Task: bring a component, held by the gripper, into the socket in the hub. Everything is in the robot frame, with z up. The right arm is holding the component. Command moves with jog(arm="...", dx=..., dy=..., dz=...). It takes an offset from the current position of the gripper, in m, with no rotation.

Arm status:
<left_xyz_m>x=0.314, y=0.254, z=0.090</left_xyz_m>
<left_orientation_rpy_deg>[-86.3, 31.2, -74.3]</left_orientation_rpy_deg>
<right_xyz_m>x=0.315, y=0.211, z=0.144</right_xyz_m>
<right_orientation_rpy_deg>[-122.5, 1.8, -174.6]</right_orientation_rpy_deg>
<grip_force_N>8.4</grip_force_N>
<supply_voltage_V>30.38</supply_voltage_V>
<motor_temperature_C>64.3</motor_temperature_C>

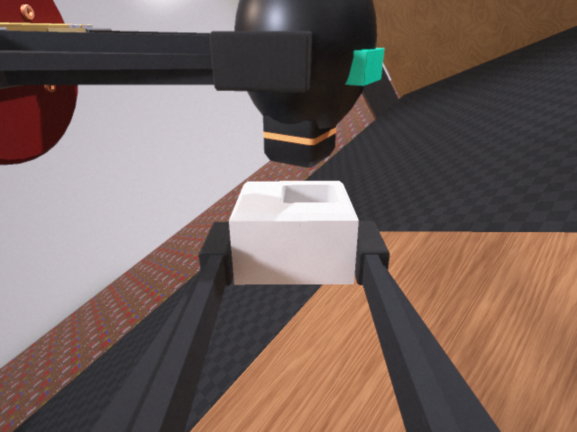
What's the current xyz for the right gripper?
x=0.315, y=0.211, z=0.144
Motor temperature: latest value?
64.3 C
